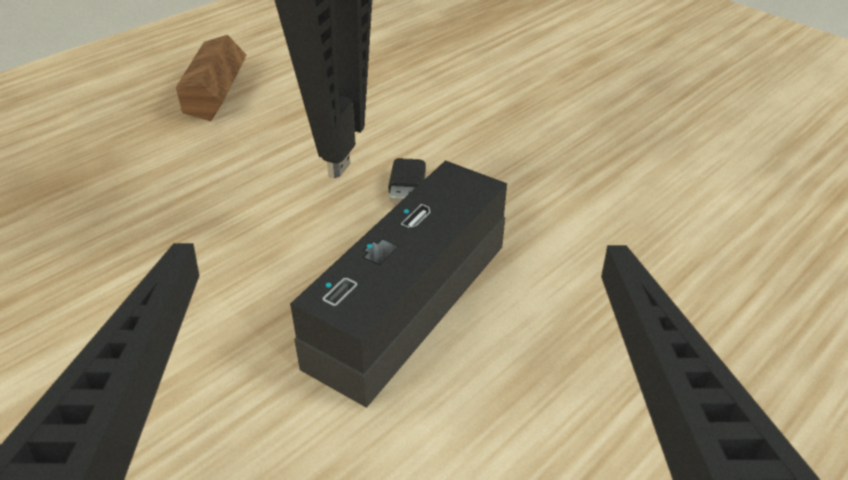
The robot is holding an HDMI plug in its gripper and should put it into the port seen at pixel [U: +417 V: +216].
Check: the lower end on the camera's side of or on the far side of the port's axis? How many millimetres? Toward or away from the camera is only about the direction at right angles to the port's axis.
Far side, 22 mm
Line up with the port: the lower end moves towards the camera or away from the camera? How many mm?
Towards, 22 mm
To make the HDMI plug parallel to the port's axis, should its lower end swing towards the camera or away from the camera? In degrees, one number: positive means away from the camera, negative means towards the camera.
0.0
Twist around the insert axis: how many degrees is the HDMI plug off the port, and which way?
11.6°, counterclockwise
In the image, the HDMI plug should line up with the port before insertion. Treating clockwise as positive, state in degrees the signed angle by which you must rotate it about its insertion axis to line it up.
+11.6°
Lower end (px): (340, 169)
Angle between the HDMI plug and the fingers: 0.0°
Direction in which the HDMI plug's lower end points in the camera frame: [0.00, 0.75, 0.66]
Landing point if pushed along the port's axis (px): (342, 187)
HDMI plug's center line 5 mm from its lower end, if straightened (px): (339, 159)
